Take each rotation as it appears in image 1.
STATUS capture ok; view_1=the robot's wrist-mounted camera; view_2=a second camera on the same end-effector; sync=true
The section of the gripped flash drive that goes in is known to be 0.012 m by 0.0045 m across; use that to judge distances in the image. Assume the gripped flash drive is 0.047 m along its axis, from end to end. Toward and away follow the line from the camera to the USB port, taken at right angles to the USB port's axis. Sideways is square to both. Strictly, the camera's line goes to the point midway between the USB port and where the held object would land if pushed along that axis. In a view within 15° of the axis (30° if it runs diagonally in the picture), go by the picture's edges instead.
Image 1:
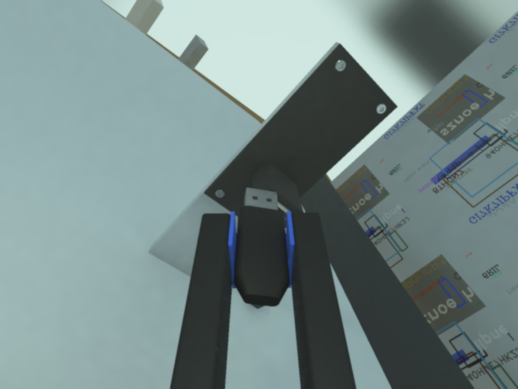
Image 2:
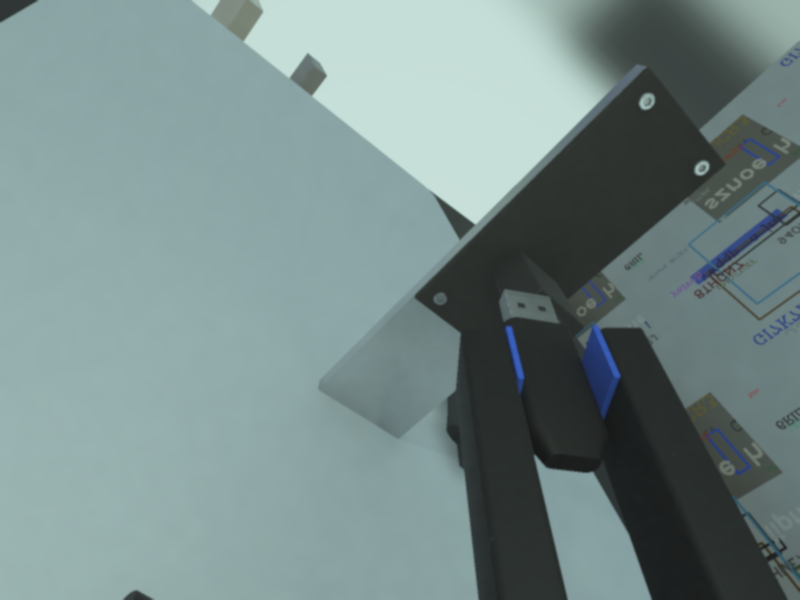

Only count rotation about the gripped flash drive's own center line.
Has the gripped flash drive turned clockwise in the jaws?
yes
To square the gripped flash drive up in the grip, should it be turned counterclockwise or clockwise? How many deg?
12° counterclockwise
